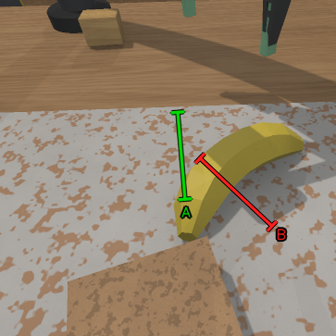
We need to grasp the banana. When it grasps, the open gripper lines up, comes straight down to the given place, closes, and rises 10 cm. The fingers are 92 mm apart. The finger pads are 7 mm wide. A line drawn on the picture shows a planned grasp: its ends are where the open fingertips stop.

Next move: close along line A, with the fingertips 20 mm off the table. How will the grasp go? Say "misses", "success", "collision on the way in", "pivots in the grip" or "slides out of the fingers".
collision on the way in
